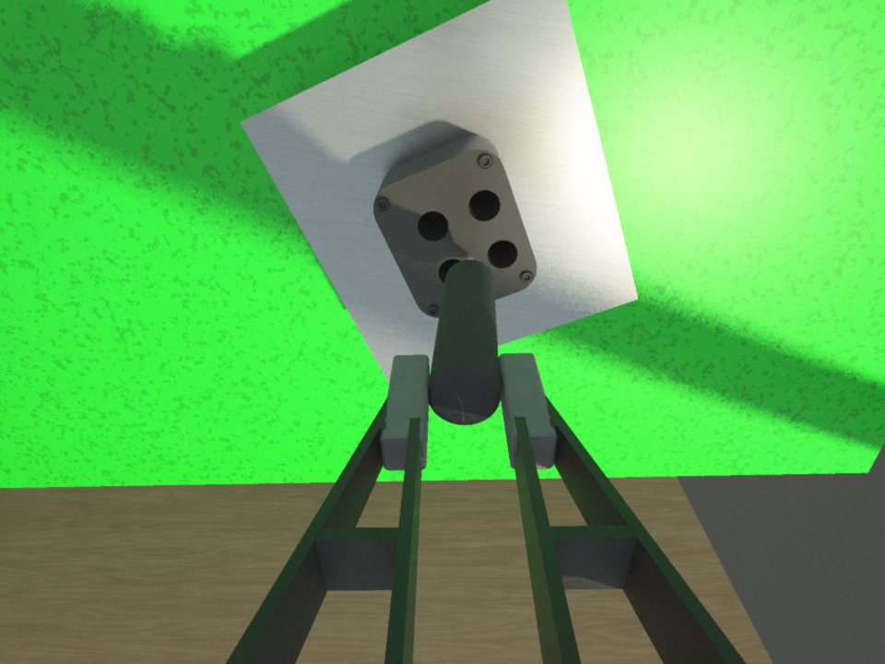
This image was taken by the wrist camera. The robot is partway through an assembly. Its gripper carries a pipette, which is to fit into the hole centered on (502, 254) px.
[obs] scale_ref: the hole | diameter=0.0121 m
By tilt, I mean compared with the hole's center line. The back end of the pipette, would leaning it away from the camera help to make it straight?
Yes
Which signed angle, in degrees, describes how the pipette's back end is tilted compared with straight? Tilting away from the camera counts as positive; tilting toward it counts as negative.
-3.0°
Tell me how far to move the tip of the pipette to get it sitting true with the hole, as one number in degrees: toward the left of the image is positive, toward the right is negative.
2.9°
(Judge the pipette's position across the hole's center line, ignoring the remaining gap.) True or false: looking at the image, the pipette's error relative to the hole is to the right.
False
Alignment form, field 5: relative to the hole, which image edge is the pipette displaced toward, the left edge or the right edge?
Left edge
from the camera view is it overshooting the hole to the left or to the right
to the left
